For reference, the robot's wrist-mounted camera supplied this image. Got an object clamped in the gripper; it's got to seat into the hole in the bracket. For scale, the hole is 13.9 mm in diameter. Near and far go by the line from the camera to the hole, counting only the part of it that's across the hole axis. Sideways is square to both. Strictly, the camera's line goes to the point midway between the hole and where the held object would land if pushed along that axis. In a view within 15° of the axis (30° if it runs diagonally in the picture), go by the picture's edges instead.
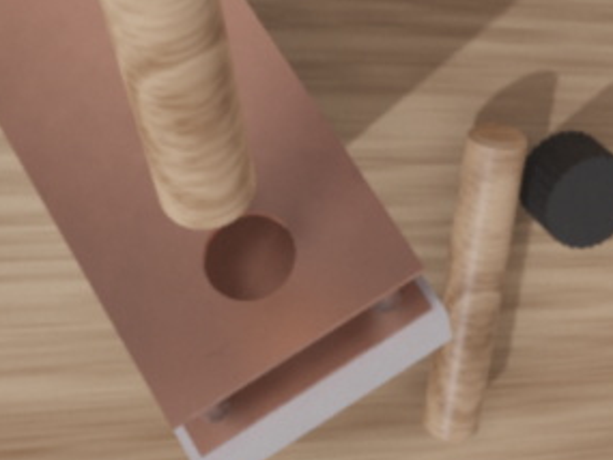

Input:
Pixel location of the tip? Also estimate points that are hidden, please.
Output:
[208, 191]
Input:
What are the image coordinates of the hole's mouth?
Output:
[248, 255]
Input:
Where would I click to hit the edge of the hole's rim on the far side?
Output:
[228, 217]
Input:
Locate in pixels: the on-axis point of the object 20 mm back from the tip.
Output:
[187, 109]
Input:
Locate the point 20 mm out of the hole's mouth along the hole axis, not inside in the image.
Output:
[225, 210]
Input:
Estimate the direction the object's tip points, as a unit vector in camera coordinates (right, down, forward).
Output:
[0.00, 0.56, 0.83]
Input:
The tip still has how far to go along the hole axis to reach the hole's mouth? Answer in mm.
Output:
27.5 mm
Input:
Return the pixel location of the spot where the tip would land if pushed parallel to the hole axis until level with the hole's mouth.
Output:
[242, 254]
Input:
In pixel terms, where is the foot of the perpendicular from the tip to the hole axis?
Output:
[215, 192]
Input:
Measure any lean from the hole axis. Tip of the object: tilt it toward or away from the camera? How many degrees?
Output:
Away, 7°
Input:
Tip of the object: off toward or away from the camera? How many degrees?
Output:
Toward, 7°
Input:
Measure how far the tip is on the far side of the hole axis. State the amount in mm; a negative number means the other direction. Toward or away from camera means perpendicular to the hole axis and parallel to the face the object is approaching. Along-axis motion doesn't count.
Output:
+0.6
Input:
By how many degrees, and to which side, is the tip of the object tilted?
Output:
7° to the left
